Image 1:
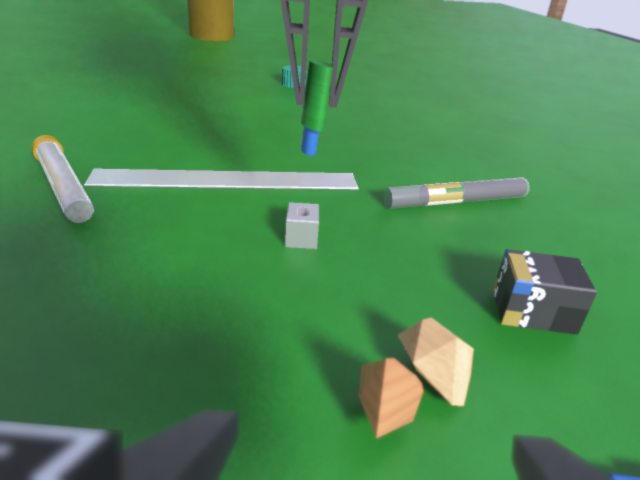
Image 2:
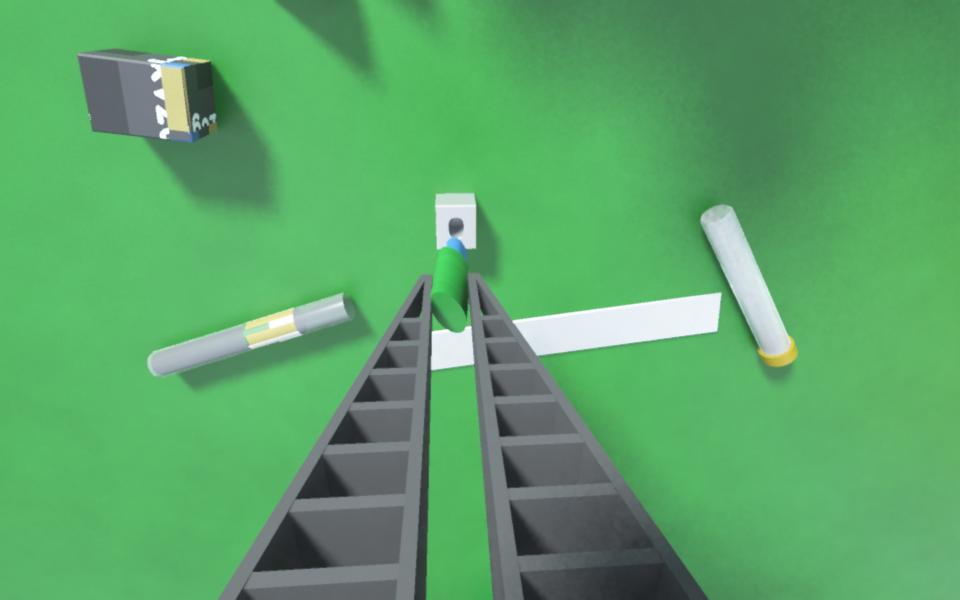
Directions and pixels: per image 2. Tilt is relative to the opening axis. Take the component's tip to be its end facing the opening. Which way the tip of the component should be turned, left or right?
It should be turned to the left.
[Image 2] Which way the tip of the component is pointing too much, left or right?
It points too much to the right.
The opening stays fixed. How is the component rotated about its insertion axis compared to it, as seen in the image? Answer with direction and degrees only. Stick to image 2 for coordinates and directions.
counterclockwise 28.3 degrees
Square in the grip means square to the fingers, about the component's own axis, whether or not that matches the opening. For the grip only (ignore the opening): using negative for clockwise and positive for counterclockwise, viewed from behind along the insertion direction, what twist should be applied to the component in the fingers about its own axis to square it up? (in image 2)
-28.4°
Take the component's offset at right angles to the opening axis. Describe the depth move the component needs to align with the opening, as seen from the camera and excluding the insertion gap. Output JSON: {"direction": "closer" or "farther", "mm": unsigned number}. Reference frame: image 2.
{"direction": "farther", "mm": 5.2}
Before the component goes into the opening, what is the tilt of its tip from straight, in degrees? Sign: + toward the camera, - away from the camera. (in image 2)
+3.7°
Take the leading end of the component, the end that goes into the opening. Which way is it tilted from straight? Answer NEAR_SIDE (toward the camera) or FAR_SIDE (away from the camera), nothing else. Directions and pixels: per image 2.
NEAR_SIDE
